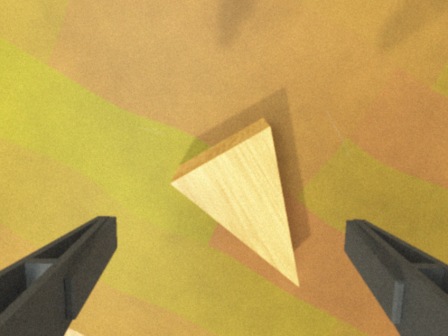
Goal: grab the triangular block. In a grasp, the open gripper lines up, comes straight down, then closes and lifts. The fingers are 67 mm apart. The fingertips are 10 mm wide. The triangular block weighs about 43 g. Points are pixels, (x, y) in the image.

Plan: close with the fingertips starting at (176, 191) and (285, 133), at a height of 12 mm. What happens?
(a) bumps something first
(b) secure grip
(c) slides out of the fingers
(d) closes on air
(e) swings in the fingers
b
